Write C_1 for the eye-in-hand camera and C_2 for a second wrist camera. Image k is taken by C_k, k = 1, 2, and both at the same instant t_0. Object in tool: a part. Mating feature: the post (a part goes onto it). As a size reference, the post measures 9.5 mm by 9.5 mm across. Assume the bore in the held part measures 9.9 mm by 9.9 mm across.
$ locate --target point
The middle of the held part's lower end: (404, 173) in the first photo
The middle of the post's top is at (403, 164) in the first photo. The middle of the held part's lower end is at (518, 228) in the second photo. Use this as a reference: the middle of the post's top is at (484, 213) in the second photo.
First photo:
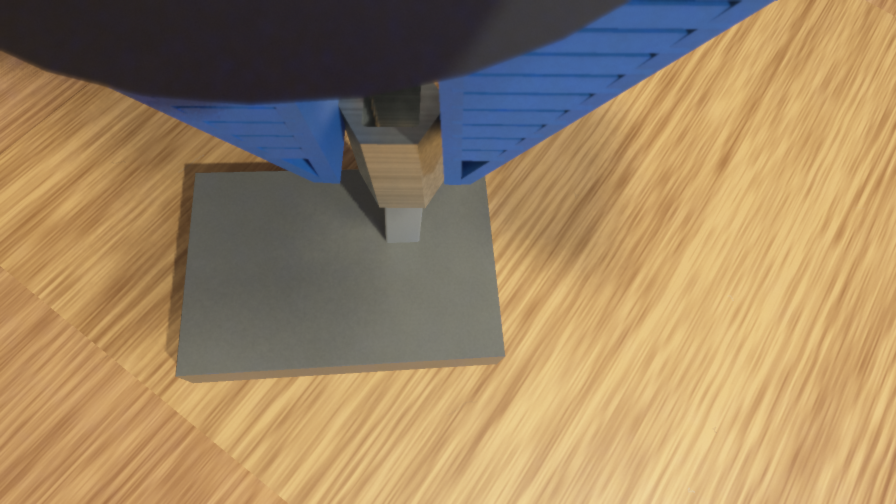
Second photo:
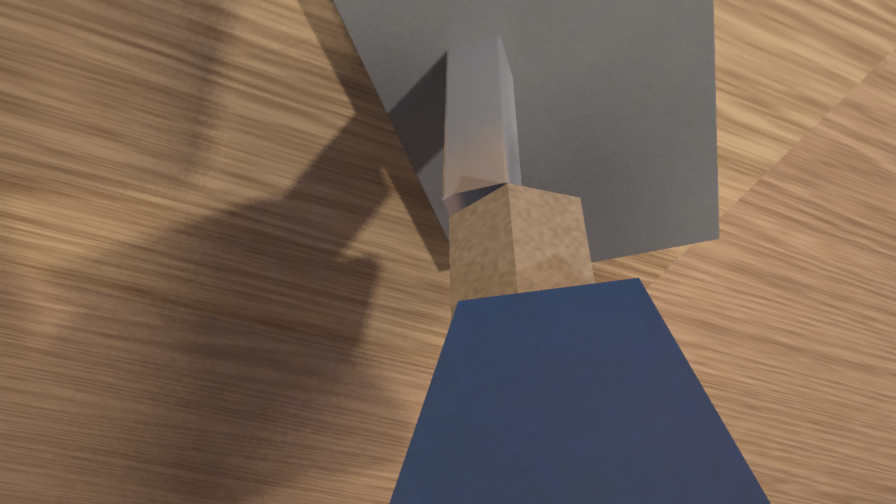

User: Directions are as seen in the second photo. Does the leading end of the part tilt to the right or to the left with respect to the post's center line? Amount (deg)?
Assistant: Left, 1°
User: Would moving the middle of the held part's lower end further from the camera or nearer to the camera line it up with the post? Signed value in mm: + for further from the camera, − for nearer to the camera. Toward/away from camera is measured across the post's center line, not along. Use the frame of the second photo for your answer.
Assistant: 0.9
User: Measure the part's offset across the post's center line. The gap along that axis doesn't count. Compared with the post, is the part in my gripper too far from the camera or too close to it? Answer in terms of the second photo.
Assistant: It's too close to the camera.
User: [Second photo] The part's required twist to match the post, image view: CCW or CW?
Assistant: CCW
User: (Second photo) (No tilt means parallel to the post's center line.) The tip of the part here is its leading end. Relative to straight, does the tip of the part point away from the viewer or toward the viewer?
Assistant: toward
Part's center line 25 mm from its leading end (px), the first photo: (392, 104)
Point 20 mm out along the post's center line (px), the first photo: (405, 112)
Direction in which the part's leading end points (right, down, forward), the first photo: [0.01, 0.35, 0.94]
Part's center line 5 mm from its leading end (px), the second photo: (521, 259)
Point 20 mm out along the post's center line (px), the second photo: (488, 334)
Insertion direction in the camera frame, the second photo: [0.02, -0.75, 0.66]
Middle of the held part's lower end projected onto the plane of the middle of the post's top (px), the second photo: (516, 206)
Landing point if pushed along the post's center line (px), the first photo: (404, 182)
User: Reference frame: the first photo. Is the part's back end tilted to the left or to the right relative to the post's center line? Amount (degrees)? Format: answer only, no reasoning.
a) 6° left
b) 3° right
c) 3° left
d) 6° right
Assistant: a
